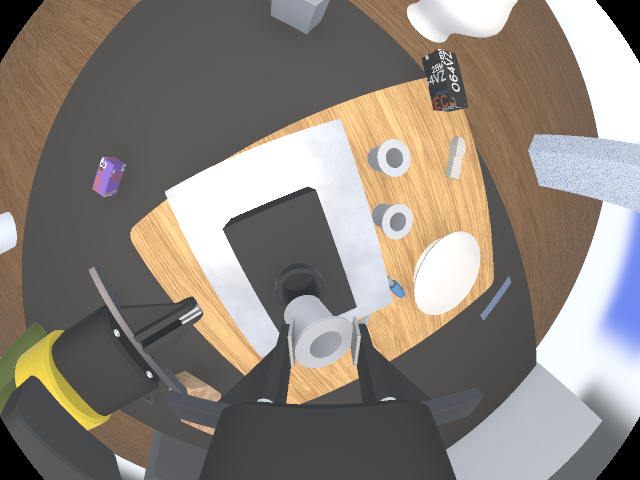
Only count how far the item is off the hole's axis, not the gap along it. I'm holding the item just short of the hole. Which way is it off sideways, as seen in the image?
Left.
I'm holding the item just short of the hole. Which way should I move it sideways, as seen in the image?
Right.
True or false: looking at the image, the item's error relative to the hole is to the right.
False
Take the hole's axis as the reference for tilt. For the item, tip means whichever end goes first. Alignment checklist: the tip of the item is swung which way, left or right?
left
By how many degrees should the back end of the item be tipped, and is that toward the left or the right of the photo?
12°, toward the left.
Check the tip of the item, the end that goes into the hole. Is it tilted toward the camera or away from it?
Toward the camera
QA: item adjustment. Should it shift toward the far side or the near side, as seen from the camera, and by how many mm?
Near side, 7 mm
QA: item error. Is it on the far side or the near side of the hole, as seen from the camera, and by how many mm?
Far side, 7 mm
